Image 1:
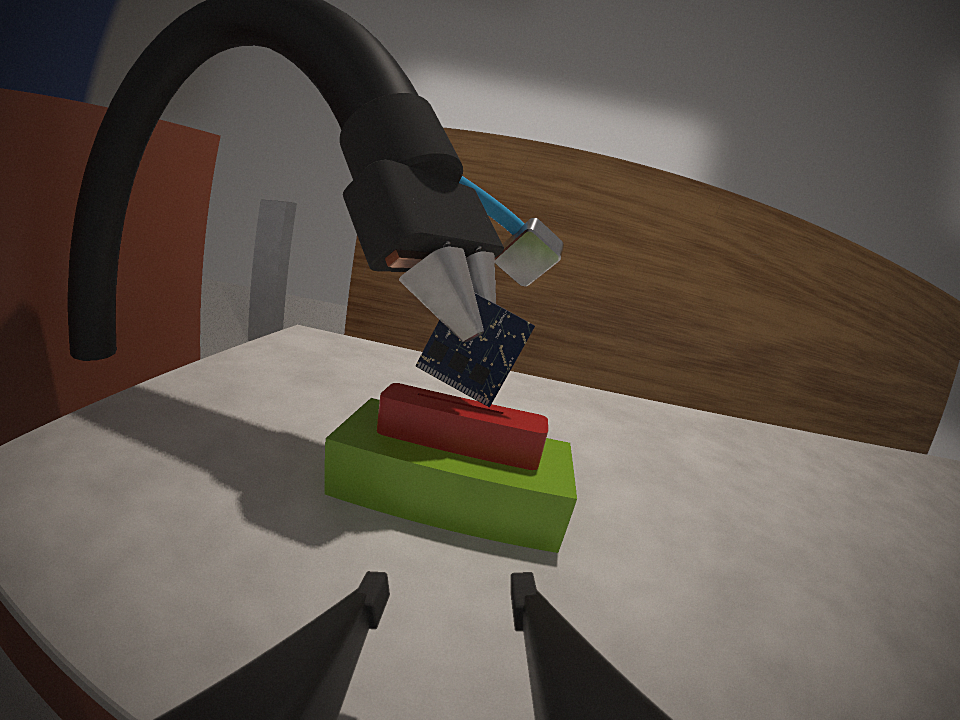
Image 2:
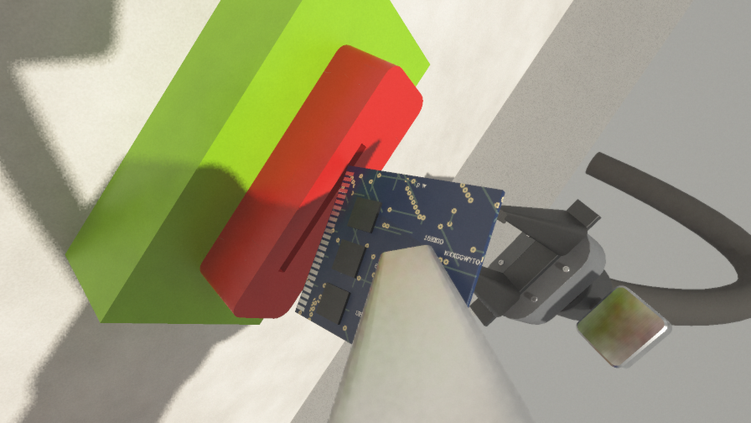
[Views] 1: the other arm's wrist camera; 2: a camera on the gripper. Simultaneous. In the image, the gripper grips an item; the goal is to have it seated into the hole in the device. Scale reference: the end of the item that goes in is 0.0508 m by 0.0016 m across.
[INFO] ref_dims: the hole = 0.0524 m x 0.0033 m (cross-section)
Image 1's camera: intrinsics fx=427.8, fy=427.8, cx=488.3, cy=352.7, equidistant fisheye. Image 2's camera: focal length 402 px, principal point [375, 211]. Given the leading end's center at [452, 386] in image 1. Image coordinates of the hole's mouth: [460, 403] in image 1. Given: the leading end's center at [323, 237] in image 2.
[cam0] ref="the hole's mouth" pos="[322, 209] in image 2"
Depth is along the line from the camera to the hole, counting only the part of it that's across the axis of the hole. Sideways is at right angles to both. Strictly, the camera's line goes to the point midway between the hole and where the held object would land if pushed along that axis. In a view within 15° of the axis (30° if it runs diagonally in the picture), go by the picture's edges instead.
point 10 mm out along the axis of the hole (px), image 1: [463, 388]
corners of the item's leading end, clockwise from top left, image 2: [347, 166], [350, 168], [298, 310], [294, 309]
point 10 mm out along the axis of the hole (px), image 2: [340, 224]
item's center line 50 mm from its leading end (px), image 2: [454, 283]
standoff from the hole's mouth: 8.5 mm
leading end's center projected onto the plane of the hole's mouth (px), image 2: [307, 224]
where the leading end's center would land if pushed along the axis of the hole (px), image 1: [450, 400]
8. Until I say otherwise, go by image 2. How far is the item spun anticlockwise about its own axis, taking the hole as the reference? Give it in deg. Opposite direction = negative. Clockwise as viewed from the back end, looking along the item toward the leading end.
+1
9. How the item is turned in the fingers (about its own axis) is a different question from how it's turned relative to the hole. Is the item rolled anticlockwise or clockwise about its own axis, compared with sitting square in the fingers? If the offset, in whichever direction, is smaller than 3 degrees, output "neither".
anticlockwise
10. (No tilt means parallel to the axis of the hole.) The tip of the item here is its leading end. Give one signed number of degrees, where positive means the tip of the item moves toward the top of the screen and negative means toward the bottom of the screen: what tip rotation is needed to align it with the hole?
15
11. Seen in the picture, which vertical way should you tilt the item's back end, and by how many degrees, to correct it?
Down, 15°
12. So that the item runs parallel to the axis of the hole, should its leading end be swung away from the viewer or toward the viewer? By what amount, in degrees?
toward, 13 degrees
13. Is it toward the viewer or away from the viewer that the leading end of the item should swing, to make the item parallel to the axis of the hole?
toward
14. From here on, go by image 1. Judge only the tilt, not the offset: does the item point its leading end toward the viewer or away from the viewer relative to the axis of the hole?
toward
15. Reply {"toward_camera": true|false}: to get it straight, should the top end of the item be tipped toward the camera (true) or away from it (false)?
{"toward_camera": true}
